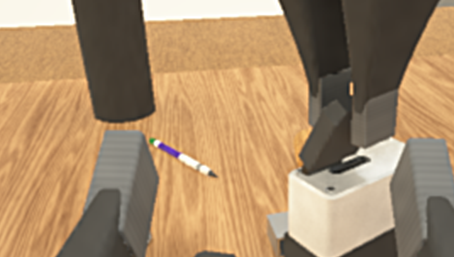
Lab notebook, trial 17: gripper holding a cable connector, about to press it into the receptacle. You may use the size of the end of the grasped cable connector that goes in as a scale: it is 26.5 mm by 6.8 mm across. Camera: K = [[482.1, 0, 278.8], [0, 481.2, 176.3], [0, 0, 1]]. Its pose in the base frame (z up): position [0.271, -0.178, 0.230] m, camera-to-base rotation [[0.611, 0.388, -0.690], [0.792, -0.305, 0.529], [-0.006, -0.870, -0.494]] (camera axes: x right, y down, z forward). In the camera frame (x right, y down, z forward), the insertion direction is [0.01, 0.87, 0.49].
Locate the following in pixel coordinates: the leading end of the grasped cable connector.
(321, 165)
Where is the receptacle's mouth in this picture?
(349, 164)
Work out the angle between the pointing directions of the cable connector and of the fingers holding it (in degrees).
30
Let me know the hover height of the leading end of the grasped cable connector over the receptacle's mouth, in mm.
4.1
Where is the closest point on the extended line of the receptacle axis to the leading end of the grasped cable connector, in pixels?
(350, 157)
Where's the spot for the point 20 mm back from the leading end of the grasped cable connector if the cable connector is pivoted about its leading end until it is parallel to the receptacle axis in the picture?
(322, 130)
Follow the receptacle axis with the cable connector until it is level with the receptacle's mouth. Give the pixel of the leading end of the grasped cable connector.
(321, 172)
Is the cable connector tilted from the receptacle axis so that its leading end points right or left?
left
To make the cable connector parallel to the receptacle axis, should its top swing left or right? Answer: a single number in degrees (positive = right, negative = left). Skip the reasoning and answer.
-20
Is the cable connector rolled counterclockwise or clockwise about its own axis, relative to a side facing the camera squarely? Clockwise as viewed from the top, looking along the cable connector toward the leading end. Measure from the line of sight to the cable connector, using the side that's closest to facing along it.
clockwise
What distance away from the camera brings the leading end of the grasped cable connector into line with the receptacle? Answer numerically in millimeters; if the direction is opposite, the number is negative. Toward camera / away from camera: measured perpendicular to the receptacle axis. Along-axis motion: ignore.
10.5
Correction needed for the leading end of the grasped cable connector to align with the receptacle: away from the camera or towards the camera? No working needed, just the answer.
away
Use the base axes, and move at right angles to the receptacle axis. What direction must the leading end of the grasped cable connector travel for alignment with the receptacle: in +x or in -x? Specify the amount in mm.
3.0 mm +x
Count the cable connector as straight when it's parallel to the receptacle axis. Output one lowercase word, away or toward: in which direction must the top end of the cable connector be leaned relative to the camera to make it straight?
away
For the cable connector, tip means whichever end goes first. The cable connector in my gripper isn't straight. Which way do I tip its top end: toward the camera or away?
Away from the camera.
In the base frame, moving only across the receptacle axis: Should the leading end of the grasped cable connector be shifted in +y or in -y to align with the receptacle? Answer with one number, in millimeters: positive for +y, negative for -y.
17.9
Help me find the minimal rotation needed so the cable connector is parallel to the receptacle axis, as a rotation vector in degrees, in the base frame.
[0, -29, 0]
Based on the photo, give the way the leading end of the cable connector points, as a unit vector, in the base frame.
[-0.48, -0.01, -0.88]
